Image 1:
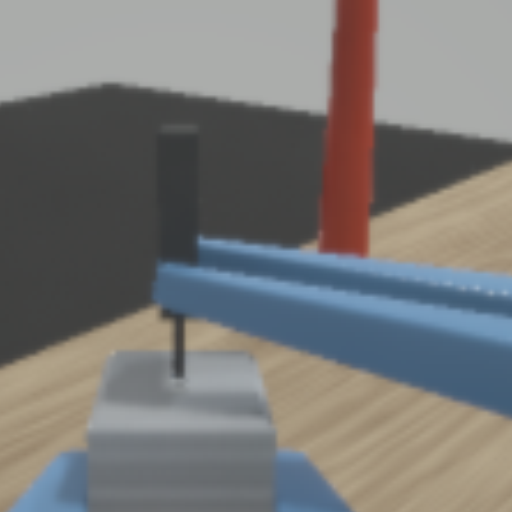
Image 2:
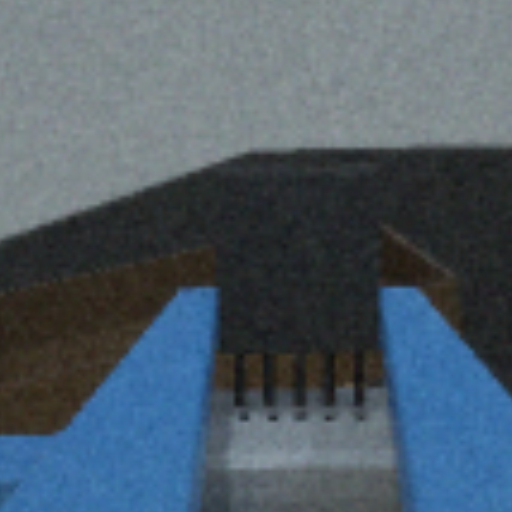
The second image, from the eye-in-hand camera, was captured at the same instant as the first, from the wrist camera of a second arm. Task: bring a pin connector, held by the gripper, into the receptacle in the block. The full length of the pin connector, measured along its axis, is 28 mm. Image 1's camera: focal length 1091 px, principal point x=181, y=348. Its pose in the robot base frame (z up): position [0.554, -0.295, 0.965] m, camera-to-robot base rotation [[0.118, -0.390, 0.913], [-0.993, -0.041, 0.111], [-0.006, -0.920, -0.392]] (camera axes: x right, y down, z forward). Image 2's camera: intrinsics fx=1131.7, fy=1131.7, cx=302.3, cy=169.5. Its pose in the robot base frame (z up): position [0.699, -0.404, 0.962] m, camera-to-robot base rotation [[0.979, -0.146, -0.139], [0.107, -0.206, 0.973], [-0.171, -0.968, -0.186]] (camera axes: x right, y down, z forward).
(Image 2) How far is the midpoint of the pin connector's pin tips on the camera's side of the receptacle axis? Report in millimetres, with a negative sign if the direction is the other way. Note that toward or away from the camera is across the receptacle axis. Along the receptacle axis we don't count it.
0
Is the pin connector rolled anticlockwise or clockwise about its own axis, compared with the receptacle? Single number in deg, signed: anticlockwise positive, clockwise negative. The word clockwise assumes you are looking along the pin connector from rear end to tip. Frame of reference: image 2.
0
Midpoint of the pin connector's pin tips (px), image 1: x=178, y=362
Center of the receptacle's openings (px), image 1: x=178, y=374
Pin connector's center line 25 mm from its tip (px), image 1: x=178, y=156
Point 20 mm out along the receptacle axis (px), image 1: x=178, y=212
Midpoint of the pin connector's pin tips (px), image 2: x=299, y=404
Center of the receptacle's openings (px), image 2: x=300, y=417
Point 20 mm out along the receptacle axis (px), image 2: x=299, y=253
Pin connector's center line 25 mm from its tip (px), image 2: x=297, y=197
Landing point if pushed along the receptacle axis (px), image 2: x=299, y=417
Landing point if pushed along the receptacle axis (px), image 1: x=178, y=374
